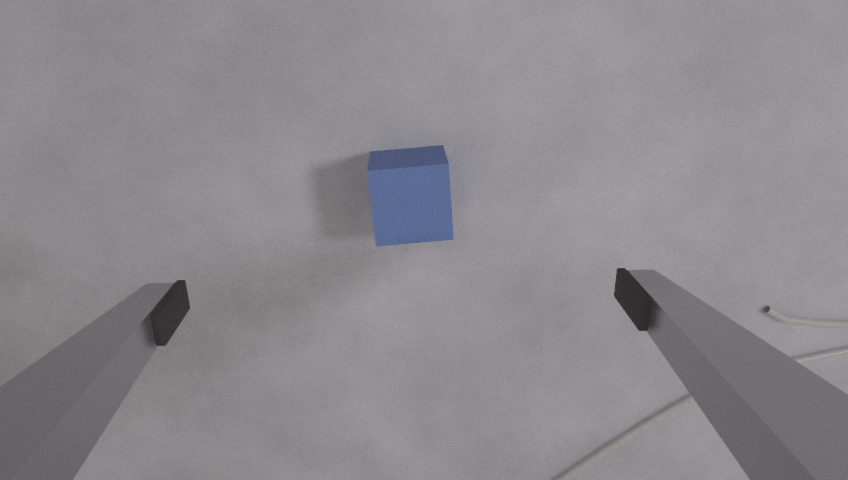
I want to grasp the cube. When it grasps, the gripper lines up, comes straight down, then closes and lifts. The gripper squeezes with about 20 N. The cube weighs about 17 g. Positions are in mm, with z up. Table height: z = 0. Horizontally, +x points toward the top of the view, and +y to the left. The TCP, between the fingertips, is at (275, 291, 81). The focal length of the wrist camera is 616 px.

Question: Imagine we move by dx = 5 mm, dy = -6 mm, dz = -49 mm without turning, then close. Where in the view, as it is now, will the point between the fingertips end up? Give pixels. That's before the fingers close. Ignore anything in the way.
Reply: (421, 206)

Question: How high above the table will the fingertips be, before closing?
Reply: 32 mm

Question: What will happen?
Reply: The fingers miss it, and close on air.

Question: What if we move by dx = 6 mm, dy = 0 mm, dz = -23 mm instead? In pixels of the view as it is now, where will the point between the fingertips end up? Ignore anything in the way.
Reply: (402, 234)

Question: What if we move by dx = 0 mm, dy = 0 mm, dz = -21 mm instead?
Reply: (403, 255)

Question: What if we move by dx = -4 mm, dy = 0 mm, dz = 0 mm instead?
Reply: (404, 301)

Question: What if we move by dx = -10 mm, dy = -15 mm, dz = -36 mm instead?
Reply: (451, 265)

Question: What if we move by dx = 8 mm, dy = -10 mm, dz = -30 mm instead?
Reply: (437, 216)

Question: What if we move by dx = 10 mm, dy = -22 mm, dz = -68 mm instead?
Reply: (464, 174)

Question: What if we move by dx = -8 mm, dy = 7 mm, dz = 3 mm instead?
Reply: (376, 322)

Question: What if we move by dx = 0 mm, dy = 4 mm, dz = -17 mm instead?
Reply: (389, 260)
